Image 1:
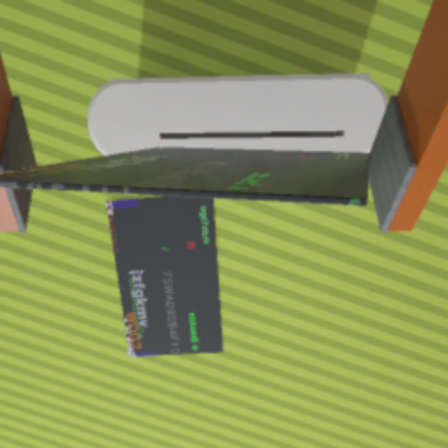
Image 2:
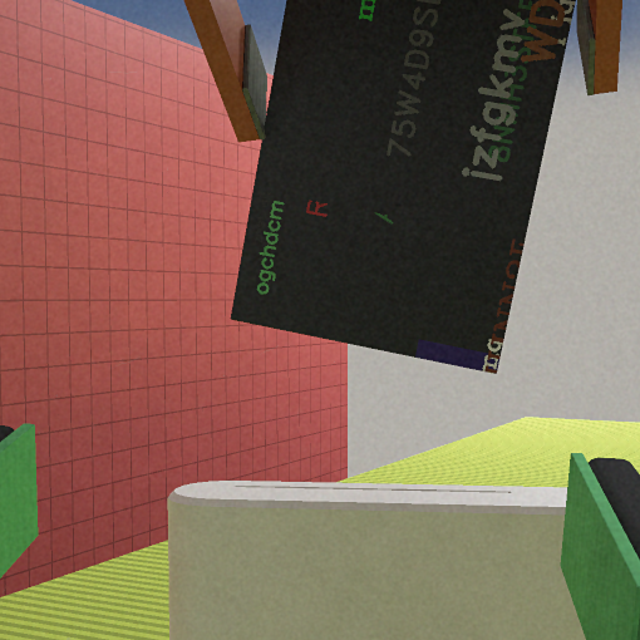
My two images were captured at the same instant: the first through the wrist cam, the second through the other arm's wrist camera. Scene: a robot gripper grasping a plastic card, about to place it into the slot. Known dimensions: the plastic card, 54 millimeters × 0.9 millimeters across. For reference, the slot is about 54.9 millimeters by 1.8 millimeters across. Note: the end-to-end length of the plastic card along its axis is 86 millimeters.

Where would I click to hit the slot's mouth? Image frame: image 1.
(250, 135)
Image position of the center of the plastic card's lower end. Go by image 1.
(259, 151)
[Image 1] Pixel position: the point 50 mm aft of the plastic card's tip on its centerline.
(212, 167)
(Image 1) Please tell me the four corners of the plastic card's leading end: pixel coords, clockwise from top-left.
(164, 146), (363, 152), (362, 156), (164, 150)
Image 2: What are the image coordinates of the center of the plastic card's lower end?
(361, 346)
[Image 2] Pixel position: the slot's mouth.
(370, 489)
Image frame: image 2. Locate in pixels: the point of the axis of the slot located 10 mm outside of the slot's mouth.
(370, 438)
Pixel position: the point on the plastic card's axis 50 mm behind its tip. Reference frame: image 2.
(411, 91)
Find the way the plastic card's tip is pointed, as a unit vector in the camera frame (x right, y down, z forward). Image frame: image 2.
[-0.19, 0.97, 0.14]
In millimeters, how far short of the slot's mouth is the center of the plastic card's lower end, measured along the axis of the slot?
28.2 mm
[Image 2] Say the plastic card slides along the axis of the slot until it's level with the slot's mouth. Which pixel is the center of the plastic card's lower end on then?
(361, 487)
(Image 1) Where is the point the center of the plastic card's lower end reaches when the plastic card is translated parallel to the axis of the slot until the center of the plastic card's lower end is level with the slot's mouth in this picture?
(256, 141)
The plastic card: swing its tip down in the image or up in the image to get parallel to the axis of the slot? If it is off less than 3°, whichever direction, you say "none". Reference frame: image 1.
none
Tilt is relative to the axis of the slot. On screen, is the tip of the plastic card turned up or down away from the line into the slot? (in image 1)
down
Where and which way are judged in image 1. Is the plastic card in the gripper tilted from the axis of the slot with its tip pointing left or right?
Right
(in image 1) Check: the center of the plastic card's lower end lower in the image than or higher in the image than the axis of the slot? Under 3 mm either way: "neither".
neither
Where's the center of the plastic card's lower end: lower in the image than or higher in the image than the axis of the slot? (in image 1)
Lower
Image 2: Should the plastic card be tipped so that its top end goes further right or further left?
left
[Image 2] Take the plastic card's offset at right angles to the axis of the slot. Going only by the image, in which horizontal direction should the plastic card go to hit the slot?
Rightward
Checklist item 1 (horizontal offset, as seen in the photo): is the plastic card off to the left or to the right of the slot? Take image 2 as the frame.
Left
